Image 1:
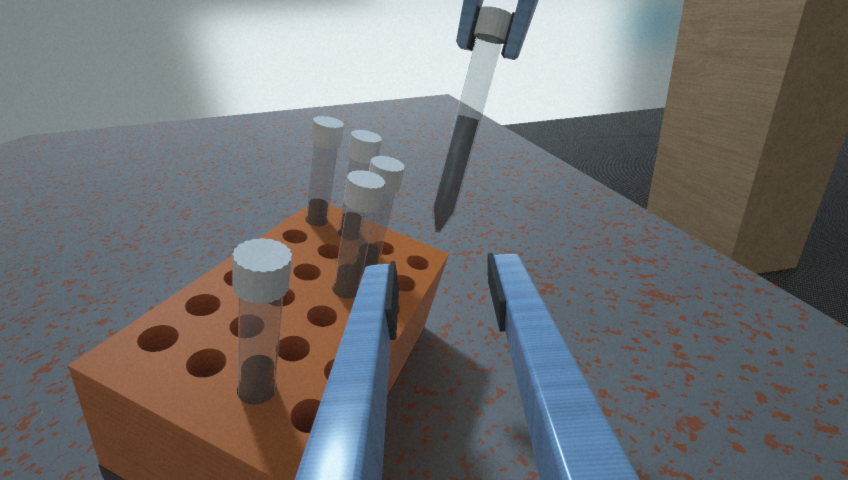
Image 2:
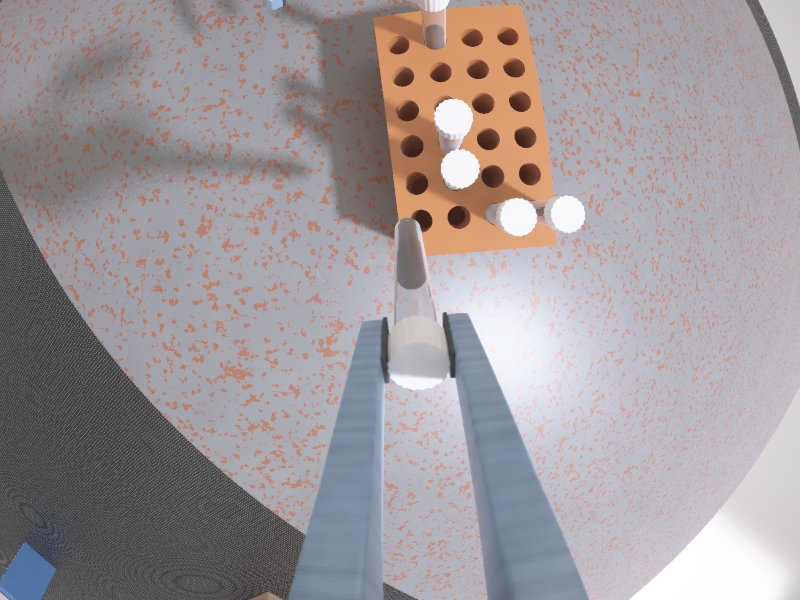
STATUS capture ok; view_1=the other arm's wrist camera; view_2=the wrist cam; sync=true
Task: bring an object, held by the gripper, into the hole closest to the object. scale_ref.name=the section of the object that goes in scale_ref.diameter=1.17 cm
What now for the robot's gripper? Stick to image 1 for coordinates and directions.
Tilt the object's tail end 18° closer to the camera, pivoting on its tip. Shift the object 0.51 cm left and 0.17 cm farther from the camera. Then push it straight in.
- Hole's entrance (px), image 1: [417, 262]
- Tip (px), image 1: [437, 231]
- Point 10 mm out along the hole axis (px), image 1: [422, 247]
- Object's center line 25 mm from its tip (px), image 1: [450, 182]
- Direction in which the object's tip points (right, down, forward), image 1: [-0.25, 0.94, 0.25]
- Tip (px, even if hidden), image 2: [406, 222]
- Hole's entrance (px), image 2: [420, 221]
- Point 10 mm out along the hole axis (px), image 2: [419, 221]
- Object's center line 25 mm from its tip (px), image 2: [408, 242]
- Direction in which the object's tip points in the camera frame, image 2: [-0.01, -0.51, 0.86]
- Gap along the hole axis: 2.25 cm
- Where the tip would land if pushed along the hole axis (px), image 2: [410, 220]
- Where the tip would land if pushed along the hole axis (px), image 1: [426, 267]
